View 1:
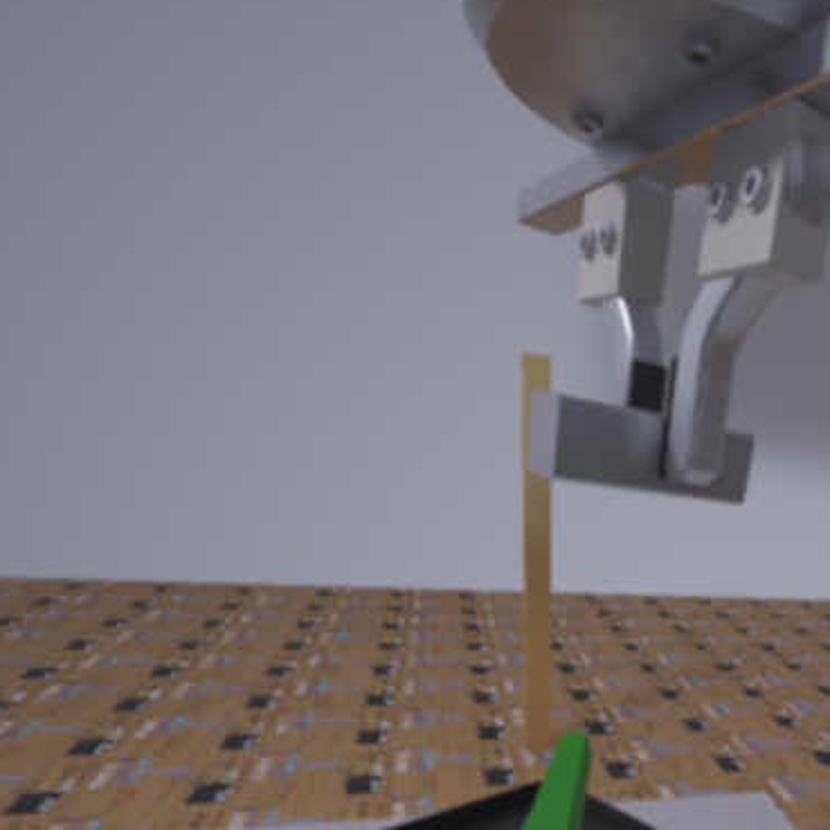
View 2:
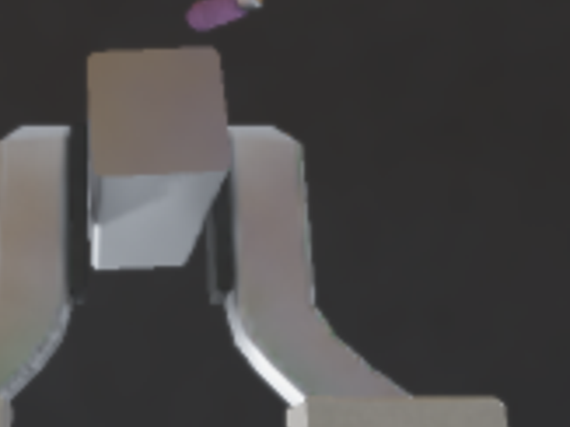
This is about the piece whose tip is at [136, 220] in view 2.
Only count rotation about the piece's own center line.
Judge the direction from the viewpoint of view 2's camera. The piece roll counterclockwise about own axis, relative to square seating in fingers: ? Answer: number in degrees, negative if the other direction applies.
3.5
